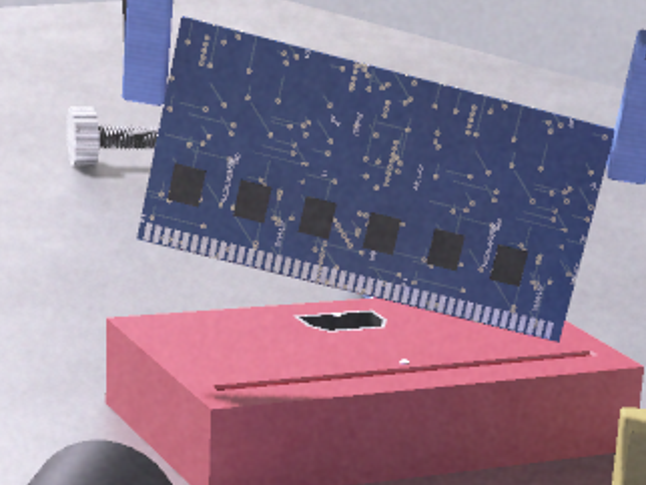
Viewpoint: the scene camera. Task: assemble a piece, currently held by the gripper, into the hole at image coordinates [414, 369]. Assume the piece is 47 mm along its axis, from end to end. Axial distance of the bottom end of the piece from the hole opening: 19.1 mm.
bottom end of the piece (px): (351, 291)
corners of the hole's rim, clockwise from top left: (222, 385), (583, 351), (589, 355), (226, 389)
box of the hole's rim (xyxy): [222, 351, 589, 389]
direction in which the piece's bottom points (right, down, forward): [-0.25, 0.92, 0.29]
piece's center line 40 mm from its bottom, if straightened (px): (361, 105)
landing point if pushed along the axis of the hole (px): (346, 375)
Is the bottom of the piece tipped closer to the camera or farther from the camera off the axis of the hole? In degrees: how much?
closer, 6°
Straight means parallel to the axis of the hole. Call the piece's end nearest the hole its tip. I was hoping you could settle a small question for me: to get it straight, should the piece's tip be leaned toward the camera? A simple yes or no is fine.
No
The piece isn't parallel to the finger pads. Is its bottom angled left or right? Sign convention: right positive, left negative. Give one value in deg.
-5
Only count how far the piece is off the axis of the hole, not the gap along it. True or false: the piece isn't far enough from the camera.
True
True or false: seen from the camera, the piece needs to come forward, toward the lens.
False
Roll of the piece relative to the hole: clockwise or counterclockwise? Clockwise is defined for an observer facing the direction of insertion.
clockwise
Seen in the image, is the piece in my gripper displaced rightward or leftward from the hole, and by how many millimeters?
Leftward, 14.8 mm
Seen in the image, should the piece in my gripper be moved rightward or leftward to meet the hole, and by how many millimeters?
Rightward, 14.8 mm
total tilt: 12°
